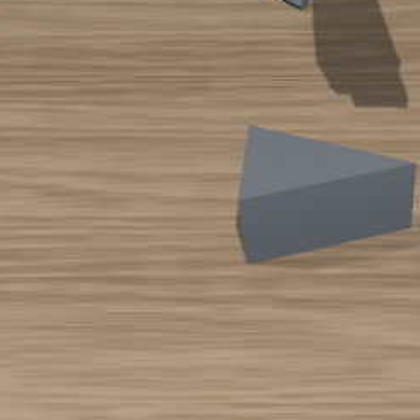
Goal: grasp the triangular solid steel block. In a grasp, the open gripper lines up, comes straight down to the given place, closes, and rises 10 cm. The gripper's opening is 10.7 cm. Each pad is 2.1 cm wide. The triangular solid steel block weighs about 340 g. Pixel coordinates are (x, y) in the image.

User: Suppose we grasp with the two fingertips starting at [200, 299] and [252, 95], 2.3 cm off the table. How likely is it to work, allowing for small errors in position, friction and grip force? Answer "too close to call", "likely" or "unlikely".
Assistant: too close to call
